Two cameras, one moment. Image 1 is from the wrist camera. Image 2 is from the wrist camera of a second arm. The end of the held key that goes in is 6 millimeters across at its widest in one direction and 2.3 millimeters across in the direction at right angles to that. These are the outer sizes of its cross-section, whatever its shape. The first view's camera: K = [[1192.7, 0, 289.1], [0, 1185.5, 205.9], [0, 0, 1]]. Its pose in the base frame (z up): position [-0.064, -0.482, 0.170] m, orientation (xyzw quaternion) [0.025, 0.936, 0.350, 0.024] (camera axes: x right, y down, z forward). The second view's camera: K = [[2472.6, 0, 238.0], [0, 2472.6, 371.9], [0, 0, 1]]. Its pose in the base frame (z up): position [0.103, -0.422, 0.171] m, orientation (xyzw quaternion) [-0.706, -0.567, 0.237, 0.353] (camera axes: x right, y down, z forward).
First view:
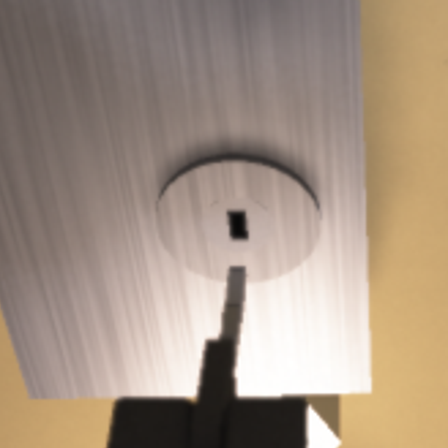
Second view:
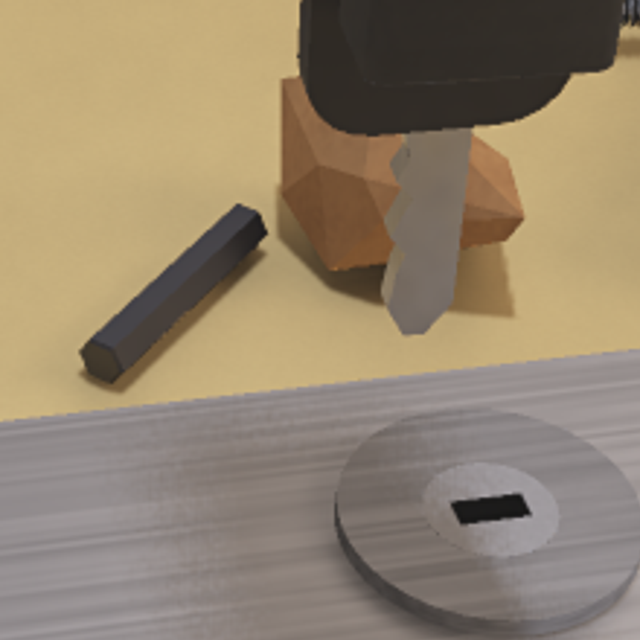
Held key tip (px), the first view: (238, 270)
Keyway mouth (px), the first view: (238, 225)
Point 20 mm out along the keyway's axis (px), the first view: (230, 313)
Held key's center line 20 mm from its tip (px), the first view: (225, 370)
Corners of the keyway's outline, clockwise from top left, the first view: (226, 210), (245, 209), (249, 240), (230, 240)
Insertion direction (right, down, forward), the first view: [0.03, -0.66, 0.75]
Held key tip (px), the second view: (410, 325)
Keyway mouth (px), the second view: (490, 509)
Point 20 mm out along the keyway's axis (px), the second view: (522, 331)
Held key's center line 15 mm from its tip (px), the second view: (425, 180)
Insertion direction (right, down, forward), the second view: [-0.07, 0.77, 0.64]
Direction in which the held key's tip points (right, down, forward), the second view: [-0.03, 0.75, 0.67]
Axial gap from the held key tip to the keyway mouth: 20.1 mm
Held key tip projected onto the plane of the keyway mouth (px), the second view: (384, 505)
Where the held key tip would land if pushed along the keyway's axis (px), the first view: (246, 182)
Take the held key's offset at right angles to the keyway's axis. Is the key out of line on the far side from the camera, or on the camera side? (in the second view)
On the camera side, 1.8 mm.
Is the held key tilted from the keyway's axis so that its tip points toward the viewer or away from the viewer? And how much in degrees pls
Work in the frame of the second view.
2° away
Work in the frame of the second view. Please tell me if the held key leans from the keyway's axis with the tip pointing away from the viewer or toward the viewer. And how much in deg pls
2° away
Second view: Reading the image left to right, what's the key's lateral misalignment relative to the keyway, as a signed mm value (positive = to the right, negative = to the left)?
-9.2 mm
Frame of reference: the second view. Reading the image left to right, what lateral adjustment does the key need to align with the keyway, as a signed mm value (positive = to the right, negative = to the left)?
+9.2 mm
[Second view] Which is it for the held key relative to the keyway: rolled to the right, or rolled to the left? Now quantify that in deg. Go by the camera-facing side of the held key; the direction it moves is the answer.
3° left
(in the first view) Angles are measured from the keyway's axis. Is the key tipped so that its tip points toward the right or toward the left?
Its tip points toward the right.
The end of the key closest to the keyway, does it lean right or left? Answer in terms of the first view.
It leans right.
